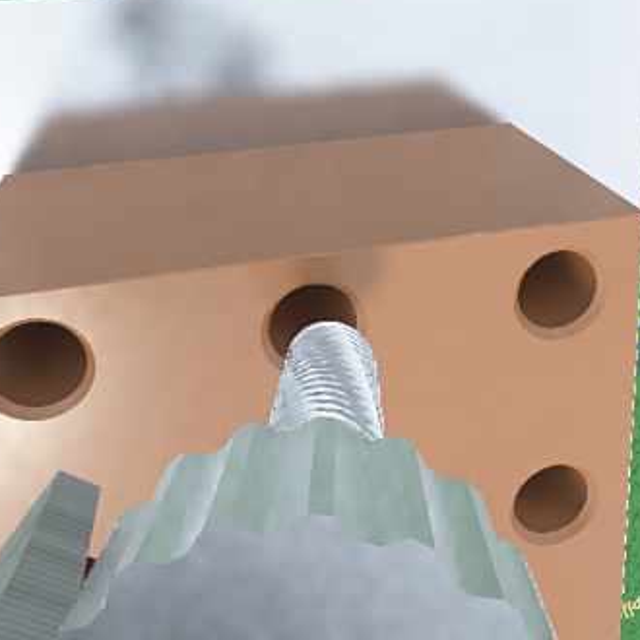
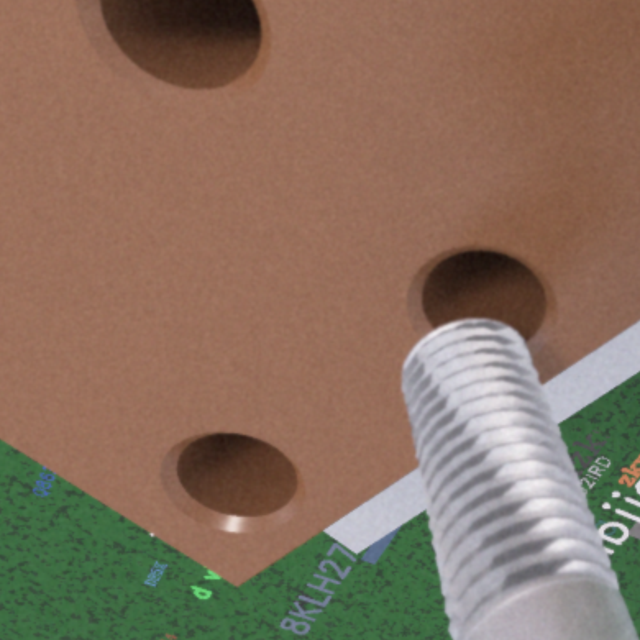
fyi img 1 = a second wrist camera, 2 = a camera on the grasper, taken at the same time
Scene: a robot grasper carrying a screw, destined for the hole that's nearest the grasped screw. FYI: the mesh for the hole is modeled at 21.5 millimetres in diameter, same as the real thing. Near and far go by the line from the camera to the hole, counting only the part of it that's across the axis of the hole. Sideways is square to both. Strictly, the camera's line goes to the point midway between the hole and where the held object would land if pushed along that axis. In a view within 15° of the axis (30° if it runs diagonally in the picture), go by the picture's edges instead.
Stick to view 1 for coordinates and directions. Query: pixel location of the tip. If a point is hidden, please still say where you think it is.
[330, 366]

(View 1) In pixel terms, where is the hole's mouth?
[314, 329]

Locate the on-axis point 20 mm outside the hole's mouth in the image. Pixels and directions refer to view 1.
[331, 384]

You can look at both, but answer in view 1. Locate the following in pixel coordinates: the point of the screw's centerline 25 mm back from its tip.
[327, 416]

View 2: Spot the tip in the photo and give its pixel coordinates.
[465, 364]

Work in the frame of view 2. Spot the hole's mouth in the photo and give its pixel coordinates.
[483, 309]

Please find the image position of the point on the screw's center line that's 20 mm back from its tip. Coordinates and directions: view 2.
[492, 455]

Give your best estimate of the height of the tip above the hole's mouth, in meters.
0.0146

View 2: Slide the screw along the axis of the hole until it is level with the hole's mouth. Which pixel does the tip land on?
[480, 313]

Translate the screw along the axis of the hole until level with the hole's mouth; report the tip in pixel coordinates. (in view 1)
[318, 328]

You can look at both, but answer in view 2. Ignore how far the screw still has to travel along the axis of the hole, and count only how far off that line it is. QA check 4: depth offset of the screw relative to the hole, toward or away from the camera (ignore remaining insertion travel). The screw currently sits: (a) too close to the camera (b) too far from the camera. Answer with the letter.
b

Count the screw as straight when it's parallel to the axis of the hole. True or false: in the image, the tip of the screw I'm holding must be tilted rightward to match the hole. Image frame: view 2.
True

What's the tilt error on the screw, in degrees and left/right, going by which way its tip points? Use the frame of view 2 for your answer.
20° left
